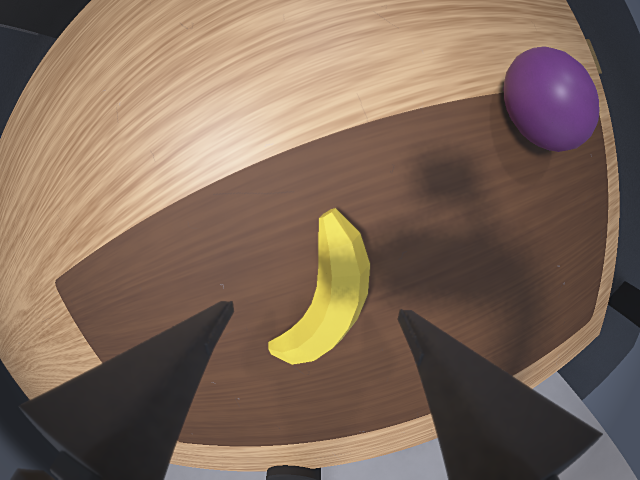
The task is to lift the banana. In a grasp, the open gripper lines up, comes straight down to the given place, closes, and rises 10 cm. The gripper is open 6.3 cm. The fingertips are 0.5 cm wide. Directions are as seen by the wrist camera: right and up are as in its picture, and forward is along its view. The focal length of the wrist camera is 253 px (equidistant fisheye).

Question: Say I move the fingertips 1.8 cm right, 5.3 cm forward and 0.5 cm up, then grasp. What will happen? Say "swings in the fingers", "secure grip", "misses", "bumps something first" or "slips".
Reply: misses

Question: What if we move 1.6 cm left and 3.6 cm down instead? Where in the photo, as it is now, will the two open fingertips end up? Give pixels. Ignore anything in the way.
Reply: [206, 380] and [352, 394]

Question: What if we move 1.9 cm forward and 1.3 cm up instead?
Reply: [246, 268] and [387, 275]
